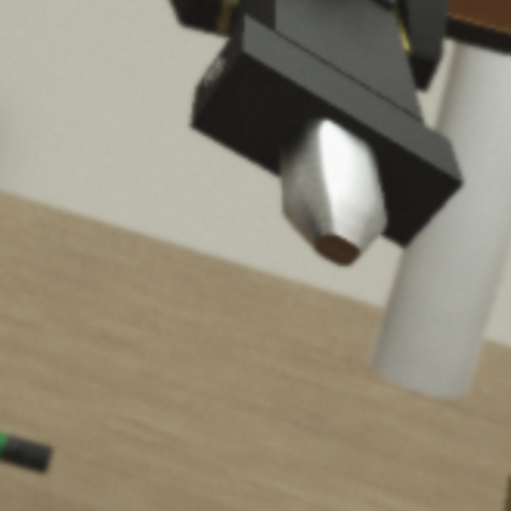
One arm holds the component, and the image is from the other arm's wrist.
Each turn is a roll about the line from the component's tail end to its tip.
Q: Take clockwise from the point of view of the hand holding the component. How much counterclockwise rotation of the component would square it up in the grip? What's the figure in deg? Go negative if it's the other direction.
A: -17
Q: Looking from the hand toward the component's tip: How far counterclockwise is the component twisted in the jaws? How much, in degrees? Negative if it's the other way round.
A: +17
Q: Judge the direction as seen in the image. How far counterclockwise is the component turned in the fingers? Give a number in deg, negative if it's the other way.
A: -17
